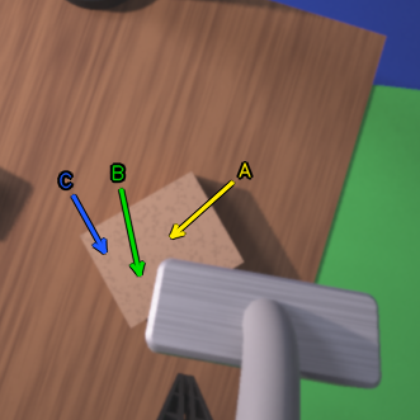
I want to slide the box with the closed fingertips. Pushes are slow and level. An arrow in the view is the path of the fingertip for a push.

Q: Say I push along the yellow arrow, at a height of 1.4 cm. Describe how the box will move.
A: It slides along with almost no turn.
